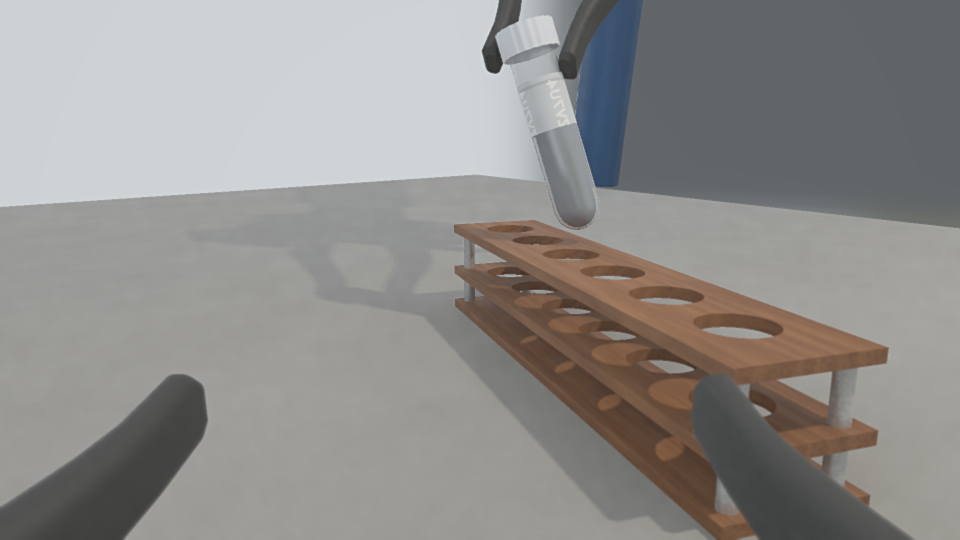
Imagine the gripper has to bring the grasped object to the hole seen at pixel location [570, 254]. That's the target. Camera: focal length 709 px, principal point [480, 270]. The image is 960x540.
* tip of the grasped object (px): [583, 228]
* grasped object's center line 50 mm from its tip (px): [545, 100]
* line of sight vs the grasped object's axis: 86°
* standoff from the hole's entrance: 6.1 mm
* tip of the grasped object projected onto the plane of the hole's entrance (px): [582, 244]
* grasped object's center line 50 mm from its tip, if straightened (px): [586, 92]
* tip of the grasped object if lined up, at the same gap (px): [571, 237]
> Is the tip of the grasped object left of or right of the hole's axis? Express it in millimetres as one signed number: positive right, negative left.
4.2
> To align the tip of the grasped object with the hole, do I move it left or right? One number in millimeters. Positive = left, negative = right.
4.2
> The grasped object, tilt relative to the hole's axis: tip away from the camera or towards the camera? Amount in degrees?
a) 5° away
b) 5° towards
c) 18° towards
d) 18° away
b
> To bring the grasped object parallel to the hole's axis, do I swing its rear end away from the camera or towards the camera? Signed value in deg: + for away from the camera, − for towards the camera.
-5
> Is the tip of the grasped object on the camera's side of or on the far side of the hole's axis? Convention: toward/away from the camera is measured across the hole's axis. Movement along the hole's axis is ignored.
far side
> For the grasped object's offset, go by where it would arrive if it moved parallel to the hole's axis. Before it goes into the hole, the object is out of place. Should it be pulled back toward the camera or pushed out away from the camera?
Pulled back
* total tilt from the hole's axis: 18°
